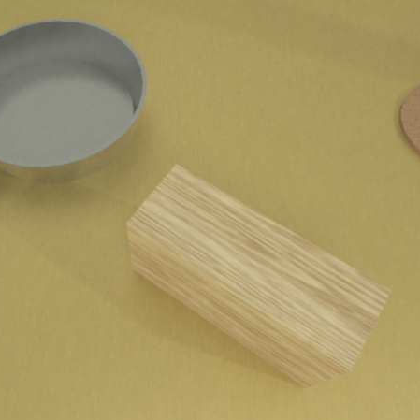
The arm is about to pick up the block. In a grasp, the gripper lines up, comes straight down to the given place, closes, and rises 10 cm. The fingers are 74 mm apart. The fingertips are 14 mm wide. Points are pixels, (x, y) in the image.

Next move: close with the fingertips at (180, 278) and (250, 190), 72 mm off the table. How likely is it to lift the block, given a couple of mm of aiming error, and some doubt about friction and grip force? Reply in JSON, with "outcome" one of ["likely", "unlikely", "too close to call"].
{"outcome": "likely"}
